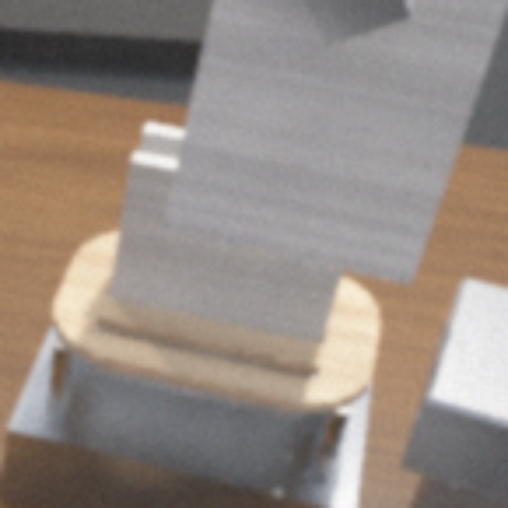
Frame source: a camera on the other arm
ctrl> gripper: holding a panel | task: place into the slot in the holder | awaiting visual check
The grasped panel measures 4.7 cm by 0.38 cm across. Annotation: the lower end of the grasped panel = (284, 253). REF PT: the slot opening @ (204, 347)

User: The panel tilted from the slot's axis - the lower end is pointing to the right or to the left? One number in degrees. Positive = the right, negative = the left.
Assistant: -1
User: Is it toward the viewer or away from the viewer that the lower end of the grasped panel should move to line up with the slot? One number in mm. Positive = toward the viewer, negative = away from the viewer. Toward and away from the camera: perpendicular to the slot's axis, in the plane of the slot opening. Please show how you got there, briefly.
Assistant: Lower end at (284, 253), slot at (204, 347)
Gap along the axis ≈ 32.3 mm
Pushed straight in, it lands at (249, 384)
Its miss has a component of 26.3 px toward the viewer
Scale that way ≈ 2.85 px/mm
Offset = 26.3 / 2.85 = 9.2 mm
Answer: -9.2
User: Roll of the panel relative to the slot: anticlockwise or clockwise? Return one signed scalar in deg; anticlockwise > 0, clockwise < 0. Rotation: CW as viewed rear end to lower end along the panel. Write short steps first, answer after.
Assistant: Across its lower end, its midline runs from (162, 226) to (410, 281)
Matched to the slot, that would run from (162, 226) to (410, 281)
So it's rolled about 0°
Answer: 0
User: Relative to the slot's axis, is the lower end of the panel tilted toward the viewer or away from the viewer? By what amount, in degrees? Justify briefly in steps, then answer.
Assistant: If it were straight, the panel would be seen about 58° from end-on
It's seen about 67° from end-on
Its rear end leans 67 - 58 = 9° away from the viewer, so its lower end points toward the viewer
Answer: Toward, 9°
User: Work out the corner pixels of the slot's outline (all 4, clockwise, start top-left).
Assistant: (97, 317), (319, 367), (317, 379), (93, 328)
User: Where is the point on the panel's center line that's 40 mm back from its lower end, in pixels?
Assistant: (344, 45)
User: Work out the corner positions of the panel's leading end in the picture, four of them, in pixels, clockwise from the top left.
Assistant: (164, 222), (410, 277), (410, 285), (161, 229)
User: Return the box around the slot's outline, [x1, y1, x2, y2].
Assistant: [93, 317, 319, 379]
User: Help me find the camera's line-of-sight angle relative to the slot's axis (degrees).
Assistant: 54°
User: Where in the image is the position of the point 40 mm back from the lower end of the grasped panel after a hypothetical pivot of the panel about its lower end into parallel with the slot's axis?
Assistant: (337, 56)
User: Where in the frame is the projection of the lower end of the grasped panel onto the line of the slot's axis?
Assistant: (235, 217)
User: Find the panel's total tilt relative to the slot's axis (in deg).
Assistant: 9°
